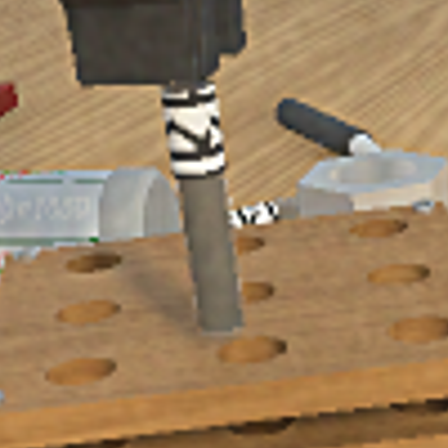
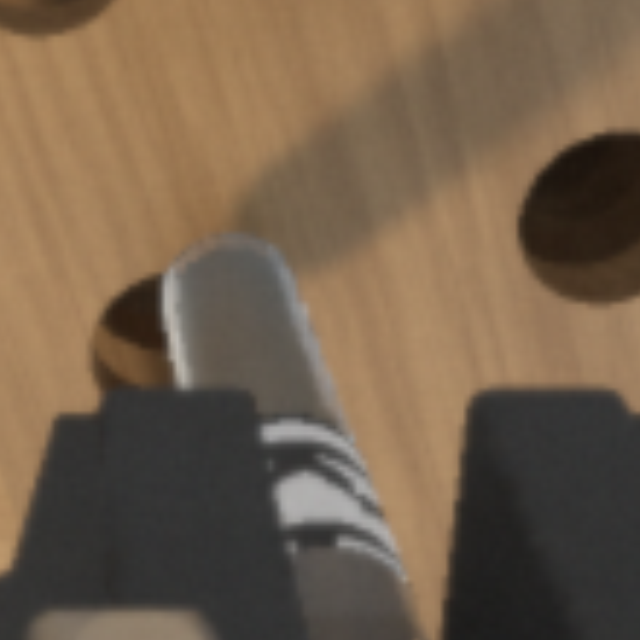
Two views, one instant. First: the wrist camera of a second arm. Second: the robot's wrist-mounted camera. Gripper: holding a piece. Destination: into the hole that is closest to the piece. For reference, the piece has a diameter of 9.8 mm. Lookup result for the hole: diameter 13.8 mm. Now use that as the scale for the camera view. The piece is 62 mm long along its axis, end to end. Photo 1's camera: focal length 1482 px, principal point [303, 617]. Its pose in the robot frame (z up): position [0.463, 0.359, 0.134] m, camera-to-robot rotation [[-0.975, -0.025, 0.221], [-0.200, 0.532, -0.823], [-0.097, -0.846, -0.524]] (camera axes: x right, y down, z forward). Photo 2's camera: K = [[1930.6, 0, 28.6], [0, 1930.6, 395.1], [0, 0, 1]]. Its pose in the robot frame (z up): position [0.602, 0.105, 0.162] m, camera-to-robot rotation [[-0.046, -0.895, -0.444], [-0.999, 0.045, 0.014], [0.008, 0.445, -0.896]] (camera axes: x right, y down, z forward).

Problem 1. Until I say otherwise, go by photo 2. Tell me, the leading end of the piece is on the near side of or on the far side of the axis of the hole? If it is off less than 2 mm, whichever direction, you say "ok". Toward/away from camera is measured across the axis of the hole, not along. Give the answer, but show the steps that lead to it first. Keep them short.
Photo 2: tip at [227, 290], hole at [179, 353]
Photo 1: tip at [222, 329], hole at [251, 350]
Let g be the gap along the axis, d the offset away from photo 2's camera, and s the offset to the right in photo 2
s ≈ 4.5 mm
In photo 2 it looks -3.9 mm out along the axis: 0.43 g + 0.9 d - 0.03 s = -3.9
In photo 1 it looks 4.7 mm out along the axis: 0.93 g - 0.03 d + 0.36 s = 4.7
Solving: g = 3.1 mm, d = -5.7 mm
Final answer: Near side
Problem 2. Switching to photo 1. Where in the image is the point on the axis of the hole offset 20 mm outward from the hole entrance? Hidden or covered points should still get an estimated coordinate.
[239, 250]
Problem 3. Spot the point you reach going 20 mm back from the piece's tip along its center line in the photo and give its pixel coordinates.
[207, 229]
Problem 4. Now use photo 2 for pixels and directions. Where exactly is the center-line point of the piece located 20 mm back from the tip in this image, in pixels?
[260, 408]
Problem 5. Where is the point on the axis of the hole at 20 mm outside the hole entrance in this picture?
[202, 479]
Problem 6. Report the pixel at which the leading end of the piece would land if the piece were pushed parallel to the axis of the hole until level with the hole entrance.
[223, 274]
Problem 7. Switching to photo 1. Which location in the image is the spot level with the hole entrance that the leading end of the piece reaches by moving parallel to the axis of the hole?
[224, 344]
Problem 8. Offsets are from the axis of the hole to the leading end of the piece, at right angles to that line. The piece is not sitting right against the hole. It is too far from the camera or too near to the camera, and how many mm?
Too far from the camera, by 5.1 mm.
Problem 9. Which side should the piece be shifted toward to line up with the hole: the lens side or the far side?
the lens side
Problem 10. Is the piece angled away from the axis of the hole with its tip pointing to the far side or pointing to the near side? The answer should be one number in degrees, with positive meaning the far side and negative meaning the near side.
-1
